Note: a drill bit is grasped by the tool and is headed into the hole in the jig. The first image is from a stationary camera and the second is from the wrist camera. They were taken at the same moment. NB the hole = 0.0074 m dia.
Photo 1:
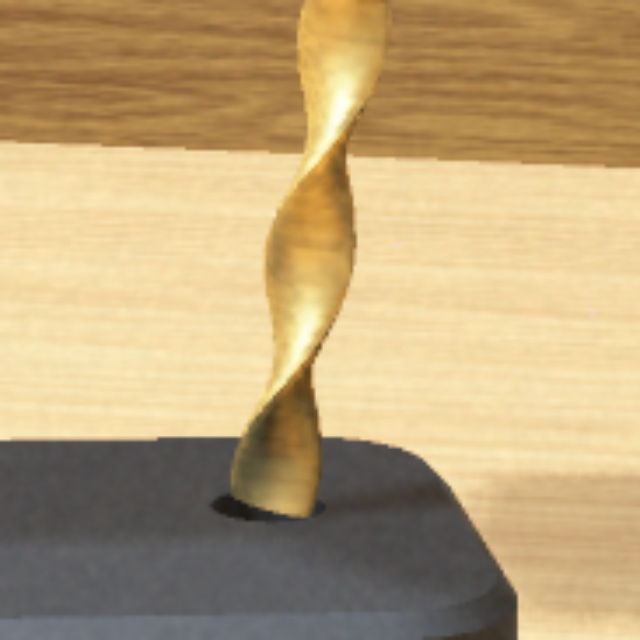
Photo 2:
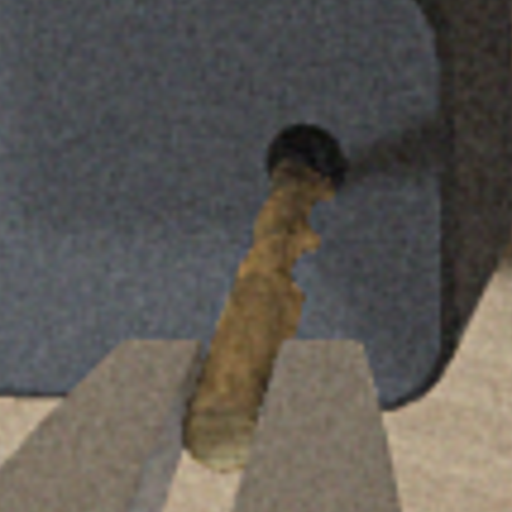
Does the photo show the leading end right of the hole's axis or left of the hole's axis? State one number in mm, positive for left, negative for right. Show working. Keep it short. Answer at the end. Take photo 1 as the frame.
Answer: Leading end at (271, 505), hole at (268, 506)
Gap along the axis ≈ 0.5 mm
Pushed straight in, it lands at (271, 512)
Its miss has a component of 3.1 px right
Scale that way ≈ 15.75 px/mm
Offset = 3.1 / 15.75 = 0.2 mm
Final answer: -0.2
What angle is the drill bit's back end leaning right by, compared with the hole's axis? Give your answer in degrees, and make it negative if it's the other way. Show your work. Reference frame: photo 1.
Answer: Leading end at (271, 505)
30 mm back along its center line: (342, 40)
If it were straight, that would be at (280, 35)
The difference has a component of 62.0 px right
At about 16.25 px/mm, that's 62.0 / 16.25 = 3.8 mm
Its back end leans asin(3.8 / 30) = 7° that way, so its leading end points left
Final answer: 7
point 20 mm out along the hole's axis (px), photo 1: (274, 197)
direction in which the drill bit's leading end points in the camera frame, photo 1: [-0.14, 0.97, 0.22]
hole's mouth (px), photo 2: (305, 163)
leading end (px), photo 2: (305, 180)
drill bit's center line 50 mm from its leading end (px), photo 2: (239, 383)
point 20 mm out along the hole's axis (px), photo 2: (251, 228)
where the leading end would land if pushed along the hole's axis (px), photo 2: (306, 179)
